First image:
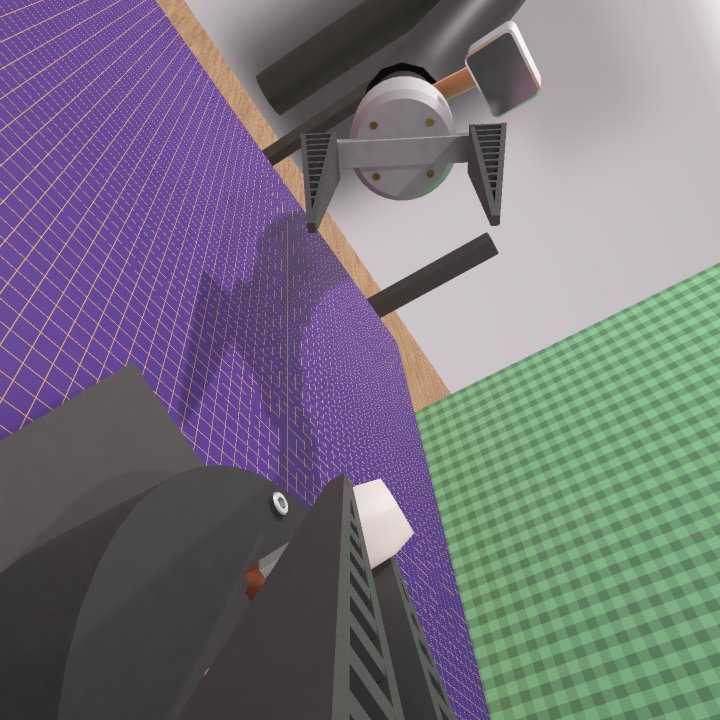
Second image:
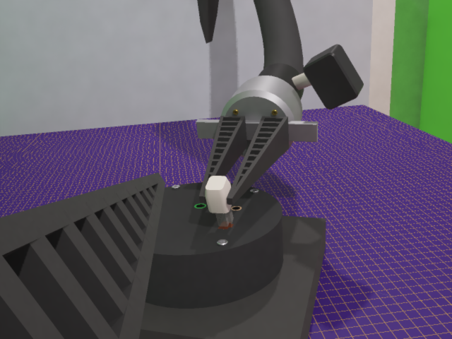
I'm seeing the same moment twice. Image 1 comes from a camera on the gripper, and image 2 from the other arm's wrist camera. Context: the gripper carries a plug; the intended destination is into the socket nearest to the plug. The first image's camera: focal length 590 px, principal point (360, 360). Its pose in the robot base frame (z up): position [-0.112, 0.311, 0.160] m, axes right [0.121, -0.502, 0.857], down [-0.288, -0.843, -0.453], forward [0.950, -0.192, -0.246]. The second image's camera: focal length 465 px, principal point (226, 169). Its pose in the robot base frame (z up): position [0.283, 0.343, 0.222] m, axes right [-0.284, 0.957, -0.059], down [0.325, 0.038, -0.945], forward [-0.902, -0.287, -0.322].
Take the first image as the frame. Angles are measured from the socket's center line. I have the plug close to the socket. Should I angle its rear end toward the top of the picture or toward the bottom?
Bottom
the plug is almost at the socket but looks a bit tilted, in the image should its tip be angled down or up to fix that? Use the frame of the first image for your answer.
its tip should be angled up.
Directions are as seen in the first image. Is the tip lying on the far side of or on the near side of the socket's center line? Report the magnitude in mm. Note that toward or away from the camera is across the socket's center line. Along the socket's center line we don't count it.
near side, 1 mm
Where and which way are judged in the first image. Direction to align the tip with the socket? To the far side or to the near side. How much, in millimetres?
far side, 1 mm
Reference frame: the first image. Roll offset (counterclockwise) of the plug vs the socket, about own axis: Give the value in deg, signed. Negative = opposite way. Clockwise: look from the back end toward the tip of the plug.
0.0
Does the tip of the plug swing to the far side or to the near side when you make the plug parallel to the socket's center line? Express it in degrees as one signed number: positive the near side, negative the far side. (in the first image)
-18.4
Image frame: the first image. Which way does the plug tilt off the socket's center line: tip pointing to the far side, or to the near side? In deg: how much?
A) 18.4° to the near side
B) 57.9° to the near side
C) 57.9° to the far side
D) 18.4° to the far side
A
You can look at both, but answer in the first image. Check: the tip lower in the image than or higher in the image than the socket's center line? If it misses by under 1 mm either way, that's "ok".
ok
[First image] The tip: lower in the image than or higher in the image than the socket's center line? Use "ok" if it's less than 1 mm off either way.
ok
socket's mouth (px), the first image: (260, 587)
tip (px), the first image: (270, 584)
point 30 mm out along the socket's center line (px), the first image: (369, 539)
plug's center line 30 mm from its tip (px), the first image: (379, 515)
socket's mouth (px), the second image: (225, 225)
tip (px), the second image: (225, 220)
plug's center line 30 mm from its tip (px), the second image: (217, 188)
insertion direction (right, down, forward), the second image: [0.06, 0.94, 0.32]
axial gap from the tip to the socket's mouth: 3 mm
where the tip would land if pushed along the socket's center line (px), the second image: (225, 224)
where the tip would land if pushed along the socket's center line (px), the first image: (259, 589)
